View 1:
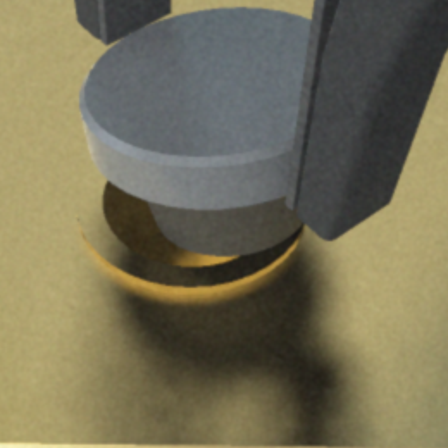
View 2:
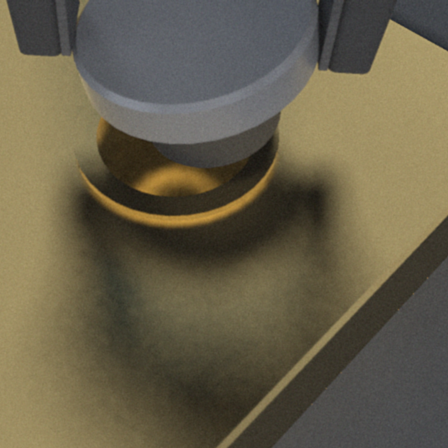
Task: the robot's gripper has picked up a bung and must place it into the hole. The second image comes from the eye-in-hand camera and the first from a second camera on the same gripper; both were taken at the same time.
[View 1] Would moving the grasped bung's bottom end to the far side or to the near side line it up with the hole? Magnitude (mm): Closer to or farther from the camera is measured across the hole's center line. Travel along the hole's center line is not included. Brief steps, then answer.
View 1: leading end at (231, 204), hole at (192, 197)
View 2: leading end at (213, 115), hole at (176, 132)
Let g be the gap along the axis, d the offset away from view 1's camera, and s the offset to the right in view 1
s ≈ 6.4 mm
In view 1 it looks -1.3 mm out along the axis: 0.7 g + 0.71 d - 0.02 s = -1.3
In view 2 it looks 7.1 mm across the axis (right is positive): -0.7 d + 0.71 s = 7.1
Solving: g = 2.0 mm, d = -3.7 mm
So: 3.7 mm to the far side

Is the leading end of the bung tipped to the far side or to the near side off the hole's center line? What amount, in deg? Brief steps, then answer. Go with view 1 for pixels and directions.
Leading end at (231, 204)
20 mm back along its center line: (220, 97)
If it were straight, that would be at (233, 107)
The difference has a component of 11.5 px to the far side
At about 4.57 px/mm, that's 11.5 / 4.57 = 2.5 mm
Its top leans asin(2.5 / 20) = 7° that way, so its leading end points to the near side
So: 7 degrees to the near side

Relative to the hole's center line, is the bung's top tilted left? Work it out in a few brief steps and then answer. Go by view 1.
Leading end at (231, 204)
20 mm back along its center line: (220, 97)
If it were straight, that would be at (233, 107)
The difference has a component of 12.8 px left
At about 6.89 px/mm, that's 12.8 / 6.89 = 1.9 mm
Its top leans asin(1.9 / 20) = 5° that way, so its leading end points right
So: Yes
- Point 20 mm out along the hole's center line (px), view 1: (190, 102)
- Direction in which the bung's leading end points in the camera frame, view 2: [0.19, 0.56, 0.81]
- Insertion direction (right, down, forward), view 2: [0.03, 0.55, 0.83]
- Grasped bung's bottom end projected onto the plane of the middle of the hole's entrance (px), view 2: (213, 123)
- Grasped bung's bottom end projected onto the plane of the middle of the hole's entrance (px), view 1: (231, 213)

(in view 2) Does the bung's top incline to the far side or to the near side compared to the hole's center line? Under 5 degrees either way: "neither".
neither
